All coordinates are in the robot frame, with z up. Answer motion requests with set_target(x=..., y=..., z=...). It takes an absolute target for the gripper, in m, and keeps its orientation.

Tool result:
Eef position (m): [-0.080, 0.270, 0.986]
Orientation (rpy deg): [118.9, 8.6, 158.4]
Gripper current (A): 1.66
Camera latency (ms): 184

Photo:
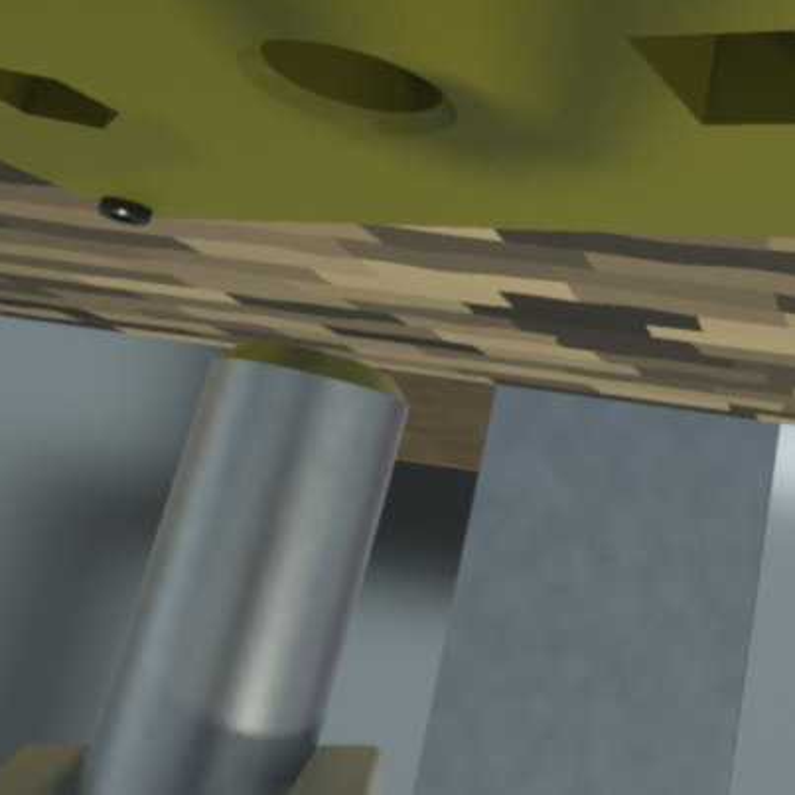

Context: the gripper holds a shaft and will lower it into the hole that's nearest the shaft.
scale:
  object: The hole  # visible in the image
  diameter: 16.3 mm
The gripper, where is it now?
[-0.080, 0.270, 0.986]

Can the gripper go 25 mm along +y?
set_target(x=-0.080, y=0.295, z=0.986)

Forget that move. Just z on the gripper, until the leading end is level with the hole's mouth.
set_target(x=-0.080, y=0.270, z=0.961)
